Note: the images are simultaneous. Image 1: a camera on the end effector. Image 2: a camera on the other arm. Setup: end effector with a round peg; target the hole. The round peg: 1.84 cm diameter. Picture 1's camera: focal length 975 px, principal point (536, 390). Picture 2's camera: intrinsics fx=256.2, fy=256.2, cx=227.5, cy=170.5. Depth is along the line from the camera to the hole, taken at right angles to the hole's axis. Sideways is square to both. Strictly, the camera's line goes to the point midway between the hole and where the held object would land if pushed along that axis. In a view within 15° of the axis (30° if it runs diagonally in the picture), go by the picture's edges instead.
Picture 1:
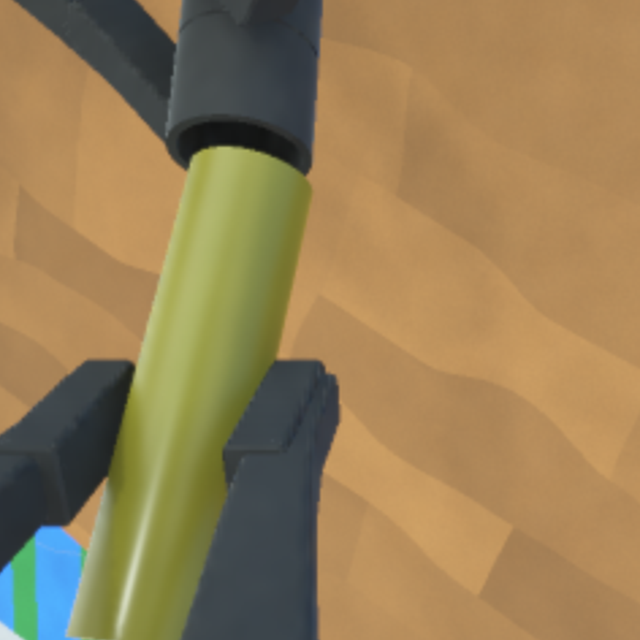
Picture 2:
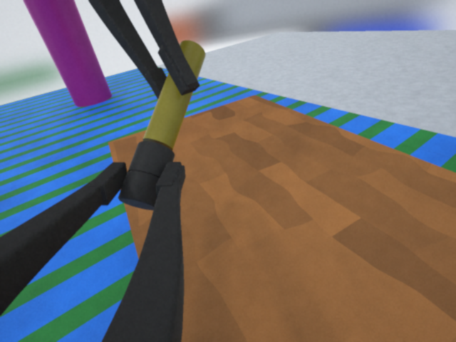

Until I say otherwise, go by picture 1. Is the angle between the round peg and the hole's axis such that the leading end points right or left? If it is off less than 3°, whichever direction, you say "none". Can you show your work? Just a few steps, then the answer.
Leading end at (252, 180)
50 mm back along its center line: (176, 498)
If it were straight, that would be at (225, 502)
The difference has a component of 49.1 px left
At about 7.67 px/mm, that's 49.1 / 7.67 = 6.4 mm
Its rear end leans asin(6.4 / 50) = 7° that way, so its leading end points right
=> right
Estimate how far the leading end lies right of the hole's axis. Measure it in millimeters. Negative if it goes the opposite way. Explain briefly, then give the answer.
Leading end at (252, 180), hole at (240, 154)
Gap along the axis ≈ 4.4 mm
Pushed straight in, it lands at (254, 155)
Its miss has a component of 14.5 px right
Scale that way ≈ 6.8 px/mm
Offset = 14.5 / 6.8 = 2.1 mm
=> +2.1
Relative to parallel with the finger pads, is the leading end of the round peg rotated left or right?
right
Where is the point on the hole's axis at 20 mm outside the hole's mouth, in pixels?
(229, 273)
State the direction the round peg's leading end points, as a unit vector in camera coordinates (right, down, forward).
[0.12, -0.94, 0.31]
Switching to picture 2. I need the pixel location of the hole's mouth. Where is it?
(156, 150)
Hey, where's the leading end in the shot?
(157, 145)
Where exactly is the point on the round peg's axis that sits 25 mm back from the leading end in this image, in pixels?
(171, 109)
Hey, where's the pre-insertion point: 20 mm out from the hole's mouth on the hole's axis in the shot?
(166, 121)
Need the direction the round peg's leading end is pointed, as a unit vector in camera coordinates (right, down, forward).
[-0.26, 0.93, -0.25]
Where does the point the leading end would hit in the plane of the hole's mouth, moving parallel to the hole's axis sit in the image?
(155, 151)
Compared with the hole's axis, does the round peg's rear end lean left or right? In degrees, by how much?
right, 1°
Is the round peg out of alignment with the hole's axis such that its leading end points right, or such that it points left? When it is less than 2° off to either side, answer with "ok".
ok
